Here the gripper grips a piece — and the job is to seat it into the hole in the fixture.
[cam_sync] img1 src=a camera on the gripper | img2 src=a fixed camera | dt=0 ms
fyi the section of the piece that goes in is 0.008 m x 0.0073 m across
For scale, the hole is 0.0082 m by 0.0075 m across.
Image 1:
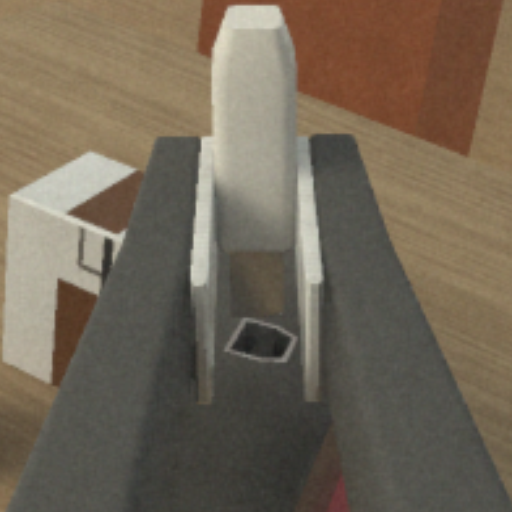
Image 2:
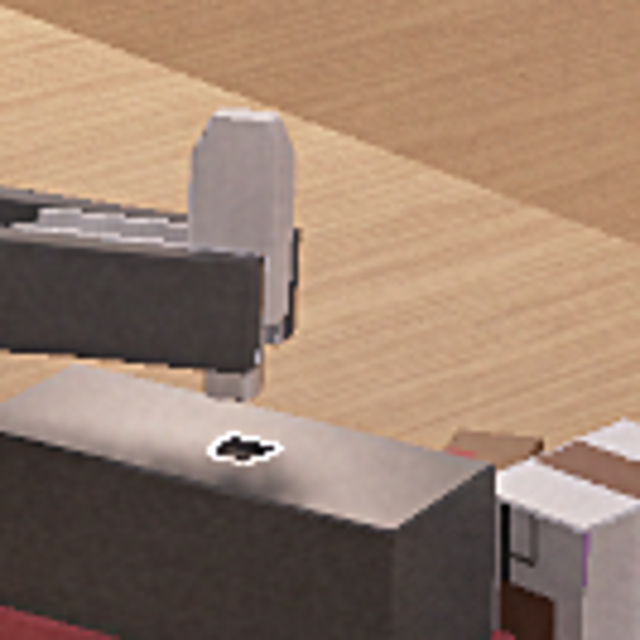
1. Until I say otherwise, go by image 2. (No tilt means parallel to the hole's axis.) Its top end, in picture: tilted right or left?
right
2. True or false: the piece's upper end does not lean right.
false
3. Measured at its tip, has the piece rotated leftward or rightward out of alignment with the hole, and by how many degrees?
Leftward, 3°
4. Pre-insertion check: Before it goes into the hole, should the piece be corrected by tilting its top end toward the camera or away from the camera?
Its top end should be tilted 7° toward the camera.
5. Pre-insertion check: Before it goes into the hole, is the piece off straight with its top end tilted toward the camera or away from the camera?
Its top end is tilted 7° away from the camera.
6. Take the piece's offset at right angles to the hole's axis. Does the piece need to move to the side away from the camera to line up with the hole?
No
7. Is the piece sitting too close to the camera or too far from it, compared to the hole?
Too far
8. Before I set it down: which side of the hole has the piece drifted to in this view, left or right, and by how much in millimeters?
Left, 1.7 millimeters
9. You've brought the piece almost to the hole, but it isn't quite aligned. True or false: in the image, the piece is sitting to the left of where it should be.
True
